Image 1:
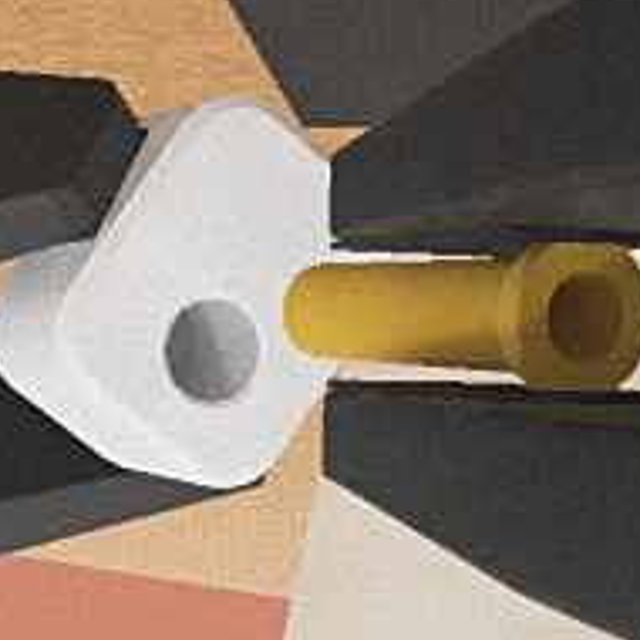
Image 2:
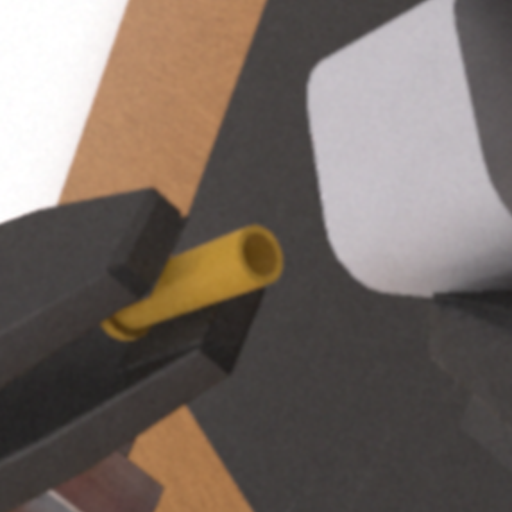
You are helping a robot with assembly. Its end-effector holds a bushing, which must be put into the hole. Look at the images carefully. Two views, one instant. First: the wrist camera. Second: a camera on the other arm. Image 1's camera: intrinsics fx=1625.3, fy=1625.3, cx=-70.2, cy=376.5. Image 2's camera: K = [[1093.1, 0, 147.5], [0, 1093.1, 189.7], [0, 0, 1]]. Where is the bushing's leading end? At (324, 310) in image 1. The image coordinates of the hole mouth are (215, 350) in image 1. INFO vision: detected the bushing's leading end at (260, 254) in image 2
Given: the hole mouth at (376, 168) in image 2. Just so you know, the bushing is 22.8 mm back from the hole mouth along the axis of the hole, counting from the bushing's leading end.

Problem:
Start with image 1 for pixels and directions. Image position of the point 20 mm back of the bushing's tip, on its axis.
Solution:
(477, 314)
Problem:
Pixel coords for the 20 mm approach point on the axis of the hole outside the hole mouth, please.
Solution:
(324, 355)
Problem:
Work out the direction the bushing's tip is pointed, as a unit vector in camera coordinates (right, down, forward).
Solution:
[-0.31, -0.05, 0.95]
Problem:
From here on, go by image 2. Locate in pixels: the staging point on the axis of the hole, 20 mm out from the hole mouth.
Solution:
(259, 220)
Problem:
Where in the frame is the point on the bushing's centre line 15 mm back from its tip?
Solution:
(188, 281)
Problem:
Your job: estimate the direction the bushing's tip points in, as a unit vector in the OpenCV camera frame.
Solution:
[0.59, -0.29, -0.75]
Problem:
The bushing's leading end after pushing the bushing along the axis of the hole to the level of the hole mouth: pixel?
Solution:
(393, 199)
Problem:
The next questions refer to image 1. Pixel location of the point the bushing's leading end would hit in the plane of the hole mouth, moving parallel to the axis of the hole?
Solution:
(200, 311)
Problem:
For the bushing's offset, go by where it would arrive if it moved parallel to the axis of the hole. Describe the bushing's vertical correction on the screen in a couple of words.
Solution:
Move it down
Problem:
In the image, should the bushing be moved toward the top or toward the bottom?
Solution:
Bottom
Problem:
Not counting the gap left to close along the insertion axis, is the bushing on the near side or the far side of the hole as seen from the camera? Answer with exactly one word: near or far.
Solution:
near
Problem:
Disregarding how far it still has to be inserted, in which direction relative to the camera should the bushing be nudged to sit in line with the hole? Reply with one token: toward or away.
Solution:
away
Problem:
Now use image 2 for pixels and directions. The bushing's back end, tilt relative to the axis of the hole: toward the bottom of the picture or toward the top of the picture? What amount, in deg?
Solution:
1° up
